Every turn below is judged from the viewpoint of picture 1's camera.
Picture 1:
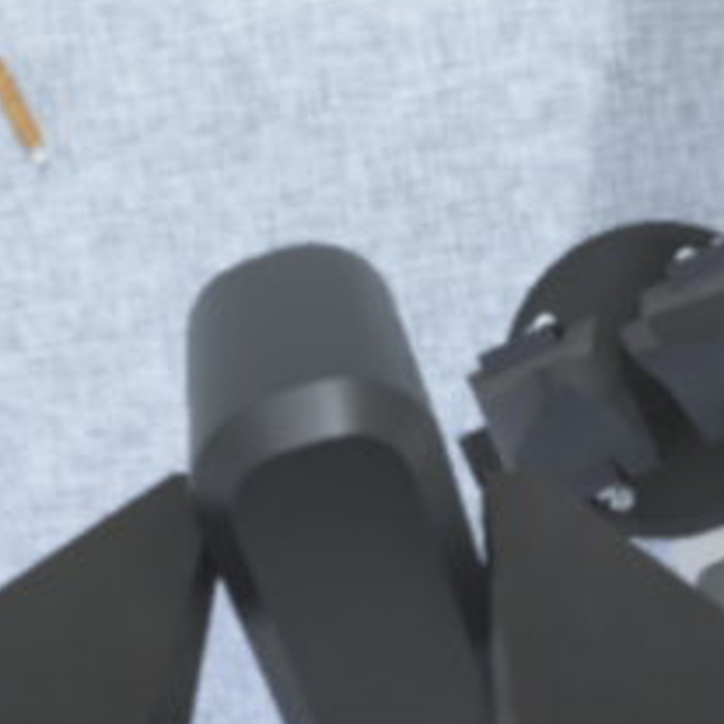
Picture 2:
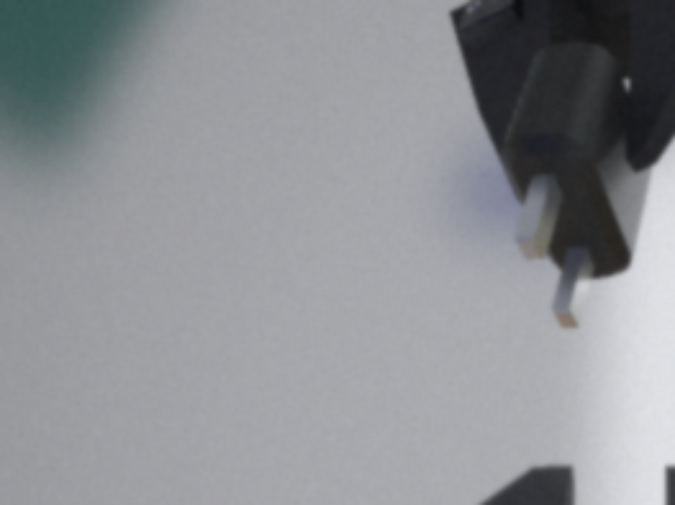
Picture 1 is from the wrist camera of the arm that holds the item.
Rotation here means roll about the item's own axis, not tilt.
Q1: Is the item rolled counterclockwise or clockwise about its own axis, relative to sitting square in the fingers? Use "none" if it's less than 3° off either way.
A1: counterclockwise
